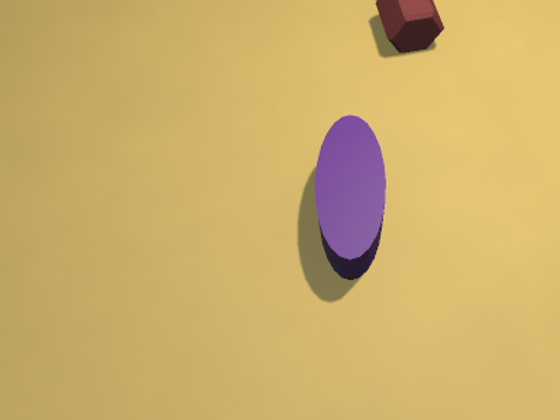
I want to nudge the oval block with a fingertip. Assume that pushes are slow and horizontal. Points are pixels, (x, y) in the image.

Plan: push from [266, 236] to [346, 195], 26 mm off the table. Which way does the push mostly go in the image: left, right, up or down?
right

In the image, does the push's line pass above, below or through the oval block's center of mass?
Through it

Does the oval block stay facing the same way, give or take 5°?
Yes.
